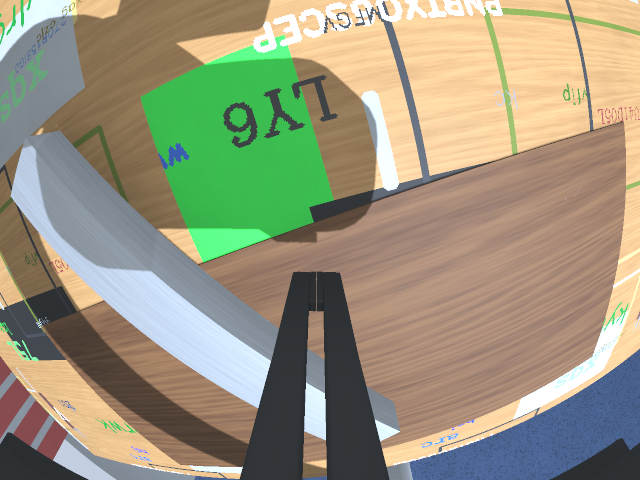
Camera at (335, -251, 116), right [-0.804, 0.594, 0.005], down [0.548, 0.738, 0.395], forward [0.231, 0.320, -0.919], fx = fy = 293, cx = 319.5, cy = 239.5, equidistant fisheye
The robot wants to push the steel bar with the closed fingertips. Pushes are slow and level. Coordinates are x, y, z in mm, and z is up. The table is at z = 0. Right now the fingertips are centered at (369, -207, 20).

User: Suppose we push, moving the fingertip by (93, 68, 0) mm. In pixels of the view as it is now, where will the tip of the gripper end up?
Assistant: (261, 425)

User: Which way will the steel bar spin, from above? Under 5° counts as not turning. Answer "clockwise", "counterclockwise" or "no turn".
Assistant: clockwise

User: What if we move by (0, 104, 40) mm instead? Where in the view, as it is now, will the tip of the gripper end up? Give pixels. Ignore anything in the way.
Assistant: (444, 456)

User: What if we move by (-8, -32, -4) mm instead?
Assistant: (279, 196)

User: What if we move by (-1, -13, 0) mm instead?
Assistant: (297, 249)

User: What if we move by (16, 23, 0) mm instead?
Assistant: (318, 332)
